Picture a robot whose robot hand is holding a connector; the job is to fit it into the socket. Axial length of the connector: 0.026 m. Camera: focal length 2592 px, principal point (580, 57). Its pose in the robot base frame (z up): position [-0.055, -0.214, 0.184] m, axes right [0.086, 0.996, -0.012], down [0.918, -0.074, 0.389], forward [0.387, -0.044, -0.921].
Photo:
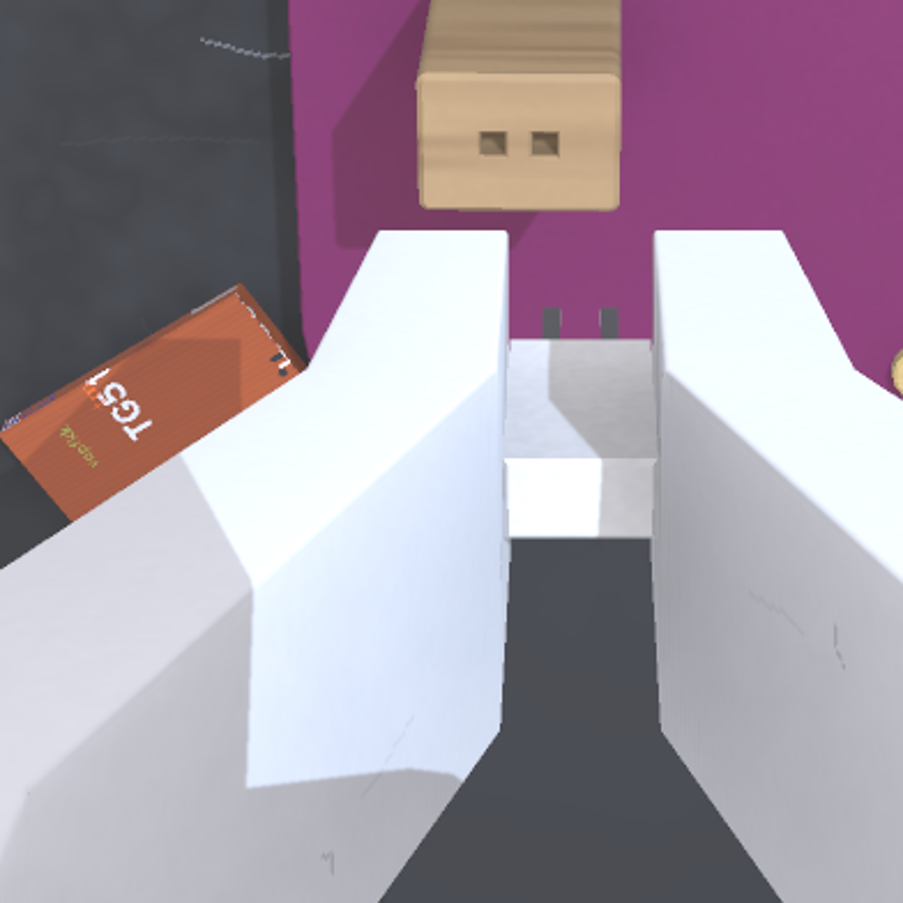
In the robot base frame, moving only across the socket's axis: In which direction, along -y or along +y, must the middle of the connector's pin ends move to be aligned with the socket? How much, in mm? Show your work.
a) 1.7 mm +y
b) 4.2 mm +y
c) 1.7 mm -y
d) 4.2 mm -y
Move right ≈ -4.5 mm, along [0.14, 0.99, 0.00]
Move to the far side ≈ -2.0 mm, along [0.99, -0.14, 0.00]
y: -4.5 × 0.99 + -2.0 × -0.14 = -4.2 mm
So: d
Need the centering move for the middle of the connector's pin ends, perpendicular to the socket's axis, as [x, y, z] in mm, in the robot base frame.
[-2.6, -4.2, 0.0]
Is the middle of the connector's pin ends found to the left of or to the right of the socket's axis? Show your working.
Tip at (580, 315), socket at (518, 145)
Gap along the axis ≈ 19.8 mm
Pushed straight in, it lands at (583, 175)
Its miss has a component of 66.8 px right
Scale that way ≈ 14.77 px/mm
Offset = 66.8 / 14.77 = 4.5 mm
So: right
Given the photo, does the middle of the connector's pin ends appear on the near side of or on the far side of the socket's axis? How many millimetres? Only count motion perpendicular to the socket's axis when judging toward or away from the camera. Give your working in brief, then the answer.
Tip at (580, 315), socket at (518, 145)
Gap along the axis ≈ 19.8 mm
Pushed straight in, it lands at (583, 175)
Its miss has a component of 26.8 px to the far side
Scale that way ≈ 13.38 px/mm
Offset = 26.8 / 13.38 = 2.0 mm
So: 2.0 mm to the far side
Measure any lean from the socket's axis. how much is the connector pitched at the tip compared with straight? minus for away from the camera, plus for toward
-7°
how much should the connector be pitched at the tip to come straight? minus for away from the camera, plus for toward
+7°
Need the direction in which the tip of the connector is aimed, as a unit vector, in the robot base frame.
[0.12, -0.02, -0.99]
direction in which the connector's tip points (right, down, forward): [0.00, -0.28, 0.96]
